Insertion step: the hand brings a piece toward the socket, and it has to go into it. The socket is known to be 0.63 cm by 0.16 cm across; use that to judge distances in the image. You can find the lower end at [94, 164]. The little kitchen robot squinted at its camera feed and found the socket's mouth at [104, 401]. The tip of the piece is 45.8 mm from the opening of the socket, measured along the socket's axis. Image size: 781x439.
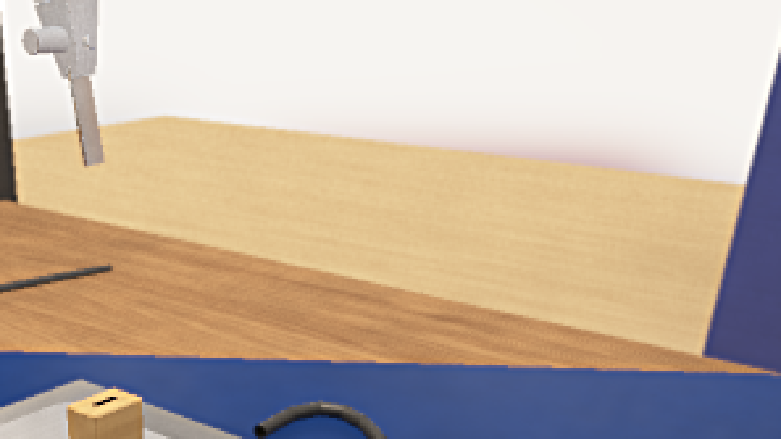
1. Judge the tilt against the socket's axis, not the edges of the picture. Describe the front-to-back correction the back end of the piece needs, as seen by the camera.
Leaning toward the camera
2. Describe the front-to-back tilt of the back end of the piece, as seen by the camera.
Leaning away from the camera
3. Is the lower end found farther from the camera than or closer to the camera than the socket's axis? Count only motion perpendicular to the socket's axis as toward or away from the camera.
Farther
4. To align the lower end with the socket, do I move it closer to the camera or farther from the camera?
Closer
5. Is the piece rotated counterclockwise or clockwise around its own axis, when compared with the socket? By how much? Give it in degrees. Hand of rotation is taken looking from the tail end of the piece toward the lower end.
Can't tell exactly from this view: somewhere between 5° clockwise and 38° counterclockwise. A closer look or another angle would help.
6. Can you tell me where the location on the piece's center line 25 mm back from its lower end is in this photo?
[69, 18]
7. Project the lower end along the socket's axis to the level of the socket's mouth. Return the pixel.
[106, 390]
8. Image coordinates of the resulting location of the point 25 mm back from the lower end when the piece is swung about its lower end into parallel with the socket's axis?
[86, 16]
